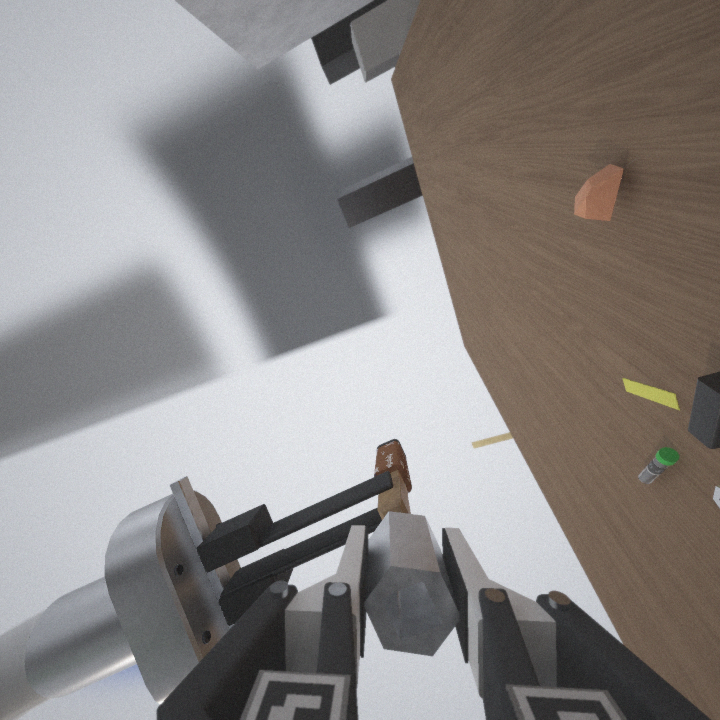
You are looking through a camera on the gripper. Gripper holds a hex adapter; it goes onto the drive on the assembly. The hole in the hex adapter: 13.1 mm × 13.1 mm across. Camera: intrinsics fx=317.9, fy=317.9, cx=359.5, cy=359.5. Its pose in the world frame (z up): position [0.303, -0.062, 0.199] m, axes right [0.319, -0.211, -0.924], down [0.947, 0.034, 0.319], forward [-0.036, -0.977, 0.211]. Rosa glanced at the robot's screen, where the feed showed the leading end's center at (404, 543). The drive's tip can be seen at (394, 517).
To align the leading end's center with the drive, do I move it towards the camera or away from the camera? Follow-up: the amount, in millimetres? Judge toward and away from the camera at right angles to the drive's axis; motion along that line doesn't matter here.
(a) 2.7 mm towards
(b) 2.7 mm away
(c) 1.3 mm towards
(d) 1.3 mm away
d

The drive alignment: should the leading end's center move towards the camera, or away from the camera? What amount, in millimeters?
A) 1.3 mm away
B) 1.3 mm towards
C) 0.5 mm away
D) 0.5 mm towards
A

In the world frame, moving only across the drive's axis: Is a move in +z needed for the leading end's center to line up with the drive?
yes

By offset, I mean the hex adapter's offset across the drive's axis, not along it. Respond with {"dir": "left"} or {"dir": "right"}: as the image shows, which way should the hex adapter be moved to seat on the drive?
{"dir": "left"}

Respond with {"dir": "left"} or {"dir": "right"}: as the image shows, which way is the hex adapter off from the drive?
{"dir": "right"}

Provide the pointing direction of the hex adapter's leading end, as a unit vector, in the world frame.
[-0.02, -0.99, 0.14]

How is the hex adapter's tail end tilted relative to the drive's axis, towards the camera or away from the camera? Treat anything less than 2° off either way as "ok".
ok

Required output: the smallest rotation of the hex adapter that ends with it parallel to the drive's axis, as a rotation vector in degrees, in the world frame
[0, 0, 1]
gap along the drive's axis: 23.9 mm
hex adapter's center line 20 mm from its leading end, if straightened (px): (407, 579)
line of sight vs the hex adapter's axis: 30°
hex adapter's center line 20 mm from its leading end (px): (408, 580)
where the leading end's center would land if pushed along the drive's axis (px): (401, 514)
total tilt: 1°
